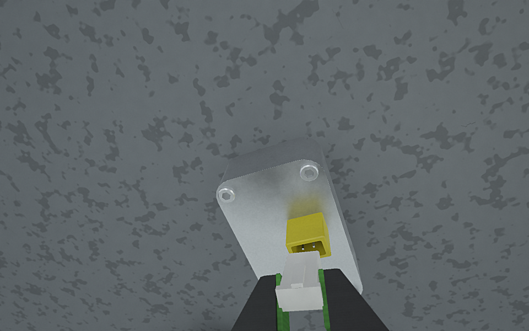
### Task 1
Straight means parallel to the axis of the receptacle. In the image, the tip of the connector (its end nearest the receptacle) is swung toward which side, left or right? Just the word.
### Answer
right
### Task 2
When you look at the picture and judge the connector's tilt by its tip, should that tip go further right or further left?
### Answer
The tip should go further left.
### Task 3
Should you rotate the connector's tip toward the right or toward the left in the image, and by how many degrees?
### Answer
Toward the left, 4°
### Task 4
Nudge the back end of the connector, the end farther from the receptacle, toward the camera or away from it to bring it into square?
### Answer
Away from it
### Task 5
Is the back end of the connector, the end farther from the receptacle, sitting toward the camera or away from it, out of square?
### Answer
Toward the camera
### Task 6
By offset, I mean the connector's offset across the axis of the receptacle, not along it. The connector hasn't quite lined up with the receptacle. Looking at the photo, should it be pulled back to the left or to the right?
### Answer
It should be pulled back to the right.
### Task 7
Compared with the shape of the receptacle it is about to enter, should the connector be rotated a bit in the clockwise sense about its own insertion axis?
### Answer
No
